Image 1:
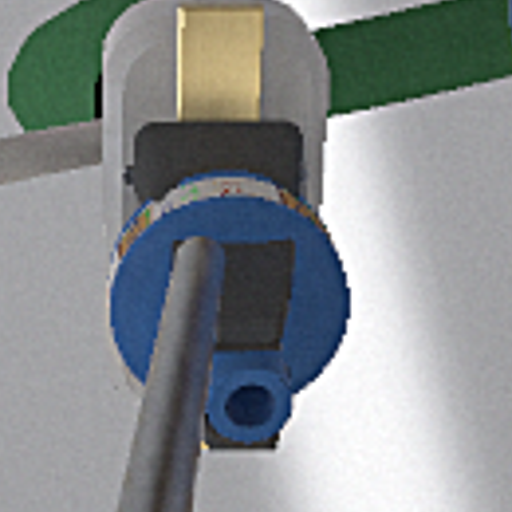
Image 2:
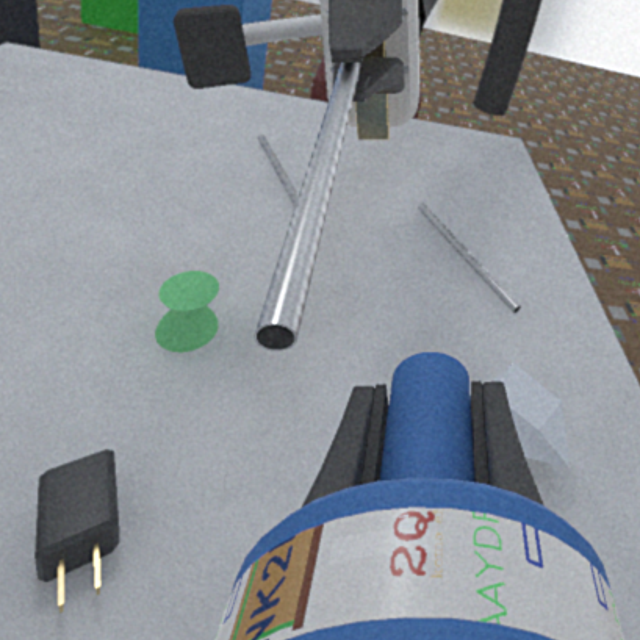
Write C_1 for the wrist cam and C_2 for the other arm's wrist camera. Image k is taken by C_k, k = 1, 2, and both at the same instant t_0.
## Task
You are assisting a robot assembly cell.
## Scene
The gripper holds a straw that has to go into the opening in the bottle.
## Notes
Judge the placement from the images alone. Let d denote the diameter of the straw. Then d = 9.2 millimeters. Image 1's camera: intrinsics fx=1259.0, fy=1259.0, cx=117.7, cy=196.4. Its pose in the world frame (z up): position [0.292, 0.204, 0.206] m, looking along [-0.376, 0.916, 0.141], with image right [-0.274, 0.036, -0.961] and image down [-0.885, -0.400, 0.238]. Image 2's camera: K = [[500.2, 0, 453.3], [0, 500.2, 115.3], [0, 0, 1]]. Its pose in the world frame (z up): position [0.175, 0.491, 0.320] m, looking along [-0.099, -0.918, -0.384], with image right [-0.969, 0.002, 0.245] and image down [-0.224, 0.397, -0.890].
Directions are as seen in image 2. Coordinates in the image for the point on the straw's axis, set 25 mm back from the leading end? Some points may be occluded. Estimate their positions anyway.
(298, 254)

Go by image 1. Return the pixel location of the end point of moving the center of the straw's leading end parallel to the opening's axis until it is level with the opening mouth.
(199, 253)

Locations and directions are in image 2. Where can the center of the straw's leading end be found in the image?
(275, 337)

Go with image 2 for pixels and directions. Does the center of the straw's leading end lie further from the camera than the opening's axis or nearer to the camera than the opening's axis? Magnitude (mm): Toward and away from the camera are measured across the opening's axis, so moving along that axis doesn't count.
1.9 mm nearer

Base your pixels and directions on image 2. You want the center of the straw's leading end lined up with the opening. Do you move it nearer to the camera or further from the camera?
Further

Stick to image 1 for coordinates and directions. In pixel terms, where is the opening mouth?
(250, 406)

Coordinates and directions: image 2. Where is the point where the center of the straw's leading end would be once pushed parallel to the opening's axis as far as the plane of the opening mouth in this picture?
(271, 347)

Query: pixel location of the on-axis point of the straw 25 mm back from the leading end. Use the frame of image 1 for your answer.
(190, 317)

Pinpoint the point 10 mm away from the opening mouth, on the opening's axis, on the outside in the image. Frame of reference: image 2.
(432, 344)

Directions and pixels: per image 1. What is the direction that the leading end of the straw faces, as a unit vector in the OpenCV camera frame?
[0.13, -0.33, 0.93]

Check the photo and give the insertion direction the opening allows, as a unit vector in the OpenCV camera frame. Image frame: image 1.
[-0.02, -0.39, 0.92]

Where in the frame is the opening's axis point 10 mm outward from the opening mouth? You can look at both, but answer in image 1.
(256, 435)

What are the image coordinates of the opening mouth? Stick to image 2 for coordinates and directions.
(430, 380)

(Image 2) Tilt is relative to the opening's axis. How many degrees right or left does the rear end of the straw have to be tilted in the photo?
5° right.

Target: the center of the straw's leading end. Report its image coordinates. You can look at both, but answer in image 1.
(200, 259)

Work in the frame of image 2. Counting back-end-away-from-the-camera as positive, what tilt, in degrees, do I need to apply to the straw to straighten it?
7 degrees

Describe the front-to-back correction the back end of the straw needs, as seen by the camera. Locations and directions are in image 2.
Leaning away from the camera

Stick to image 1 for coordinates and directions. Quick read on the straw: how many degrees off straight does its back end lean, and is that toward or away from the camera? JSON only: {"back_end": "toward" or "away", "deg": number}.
{"back_end": "toward", "deg": 5}

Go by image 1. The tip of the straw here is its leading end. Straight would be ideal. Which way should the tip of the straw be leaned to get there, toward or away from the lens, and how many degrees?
Toward the lens, 5°
